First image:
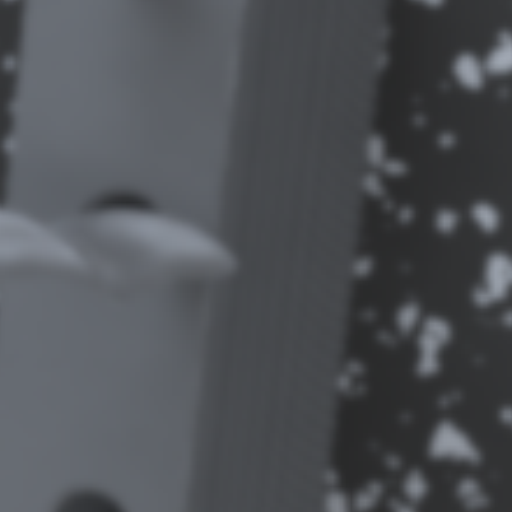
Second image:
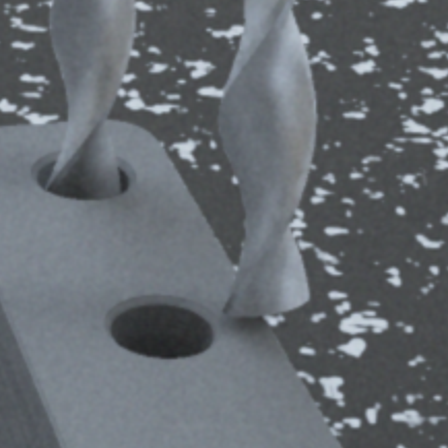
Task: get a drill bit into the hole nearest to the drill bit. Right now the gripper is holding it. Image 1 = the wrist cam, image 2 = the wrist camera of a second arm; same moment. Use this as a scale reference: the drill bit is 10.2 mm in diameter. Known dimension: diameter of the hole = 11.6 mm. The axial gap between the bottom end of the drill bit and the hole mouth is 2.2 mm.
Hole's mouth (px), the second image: (162, 326)
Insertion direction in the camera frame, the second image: [-0.05, 0.79, 0.62]
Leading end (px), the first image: (198, 258)
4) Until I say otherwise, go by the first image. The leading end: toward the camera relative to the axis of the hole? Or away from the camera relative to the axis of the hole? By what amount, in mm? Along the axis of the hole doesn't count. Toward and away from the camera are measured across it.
11.5 mm toward
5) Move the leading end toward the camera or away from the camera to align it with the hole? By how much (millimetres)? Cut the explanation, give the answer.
11.5 mm away
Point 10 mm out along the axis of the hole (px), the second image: (169, 248)
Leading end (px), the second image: (265, 303)
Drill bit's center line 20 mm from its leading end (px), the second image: (266, 146)
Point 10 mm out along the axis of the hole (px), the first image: (70, 242)
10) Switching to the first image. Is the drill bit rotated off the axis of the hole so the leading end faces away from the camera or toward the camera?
Toward
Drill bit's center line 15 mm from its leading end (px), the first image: (112, 258)
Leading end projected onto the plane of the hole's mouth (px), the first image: (208, 259)
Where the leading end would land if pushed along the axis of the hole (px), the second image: (263, 319)
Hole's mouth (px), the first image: (118, 244)
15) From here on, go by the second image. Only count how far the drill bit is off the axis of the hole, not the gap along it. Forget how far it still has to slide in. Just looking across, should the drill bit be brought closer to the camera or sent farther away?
closer
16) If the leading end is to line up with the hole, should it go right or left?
Left
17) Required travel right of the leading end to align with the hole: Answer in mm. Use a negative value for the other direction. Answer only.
-11.1
